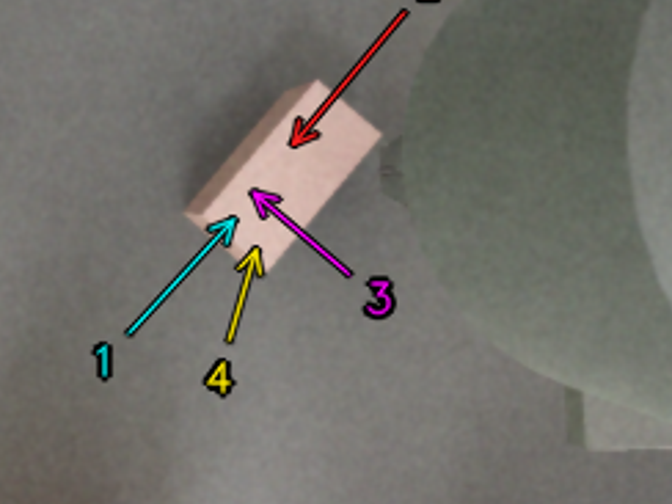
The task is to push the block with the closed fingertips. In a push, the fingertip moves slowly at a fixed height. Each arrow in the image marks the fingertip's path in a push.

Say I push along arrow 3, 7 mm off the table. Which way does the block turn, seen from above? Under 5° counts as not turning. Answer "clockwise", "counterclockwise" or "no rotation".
clockwise
